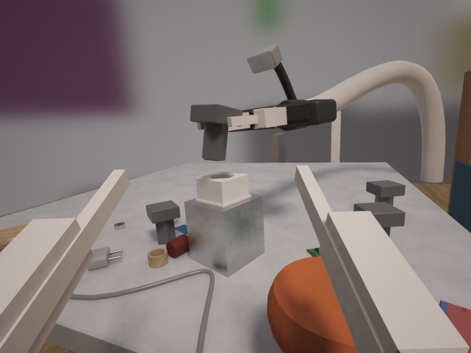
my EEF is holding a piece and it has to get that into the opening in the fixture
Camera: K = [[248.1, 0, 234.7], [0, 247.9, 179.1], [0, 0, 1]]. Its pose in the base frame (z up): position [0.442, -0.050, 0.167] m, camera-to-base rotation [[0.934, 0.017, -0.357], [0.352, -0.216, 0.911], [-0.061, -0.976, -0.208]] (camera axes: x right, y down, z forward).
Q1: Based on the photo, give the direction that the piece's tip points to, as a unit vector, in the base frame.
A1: [-0.13, -0.11, -0.99]
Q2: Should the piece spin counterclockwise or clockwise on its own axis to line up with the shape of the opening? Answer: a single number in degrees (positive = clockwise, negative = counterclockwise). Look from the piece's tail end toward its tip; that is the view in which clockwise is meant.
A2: 2
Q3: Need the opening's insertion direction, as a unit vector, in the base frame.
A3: [0.00, 0.00, -1.00]
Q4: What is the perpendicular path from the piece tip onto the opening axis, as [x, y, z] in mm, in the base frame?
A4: [-0.6, 22.5, 0.0]
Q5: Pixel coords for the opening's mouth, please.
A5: x=221, y=176
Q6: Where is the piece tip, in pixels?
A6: x=212, y=159
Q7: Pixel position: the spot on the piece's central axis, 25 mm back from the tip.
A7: x=214, y=137
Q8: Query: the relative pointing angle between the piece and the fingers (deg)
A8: 79
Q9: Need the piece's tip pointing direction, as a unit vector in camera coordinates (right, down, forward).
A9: [-0.10, 0.98, 0.15]
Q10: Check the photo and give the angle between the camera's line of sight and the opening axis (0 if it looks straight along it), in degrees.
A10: 79
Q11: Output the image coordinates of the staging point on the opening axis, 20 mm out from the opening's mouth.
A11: x=220, y=160
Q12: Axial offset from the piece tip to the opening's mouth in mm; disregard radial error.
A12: 23.4 mm
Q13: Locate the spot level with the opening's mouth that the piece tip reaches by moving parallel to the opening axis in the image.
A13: x=214, y=180
